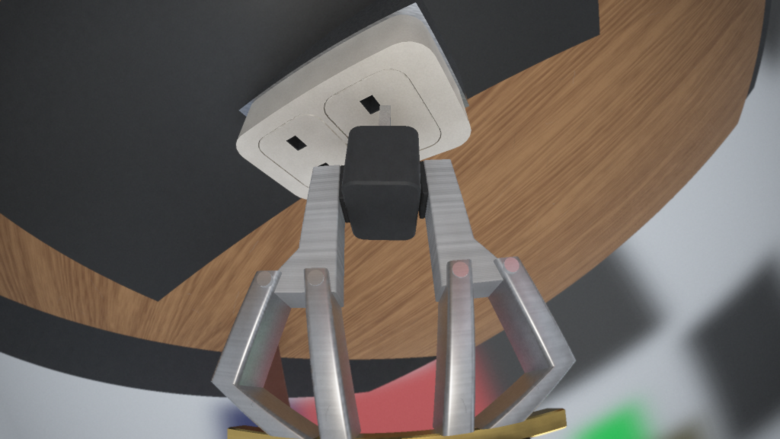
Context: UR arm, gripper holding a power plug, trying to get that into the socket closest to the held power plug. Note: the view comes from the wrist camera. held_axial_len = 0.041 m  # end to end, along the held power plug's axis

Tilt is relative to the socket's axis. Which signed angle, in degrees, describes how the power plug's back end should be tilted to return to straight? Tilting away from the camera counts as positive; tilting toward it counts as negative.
-2°
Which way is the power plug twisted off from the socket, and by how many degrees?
Clockwise, 28°
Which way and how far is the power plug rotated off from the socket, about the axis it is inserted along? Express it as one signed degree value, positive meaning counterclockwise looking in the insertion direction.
-28°
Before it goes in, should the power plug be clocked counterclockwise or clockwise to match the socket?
counterclockwise
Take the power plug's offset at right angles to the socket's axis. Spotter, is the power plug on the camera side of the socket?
No
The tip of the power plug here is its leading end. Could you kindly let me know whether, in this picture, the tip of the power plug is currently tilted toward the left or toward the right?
The tip is tilted toward the right.
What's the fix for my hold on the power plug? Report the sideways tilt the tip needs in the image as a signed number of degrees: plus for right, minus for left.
-3°
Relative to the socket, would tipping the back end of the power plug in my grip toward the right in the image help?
Yes
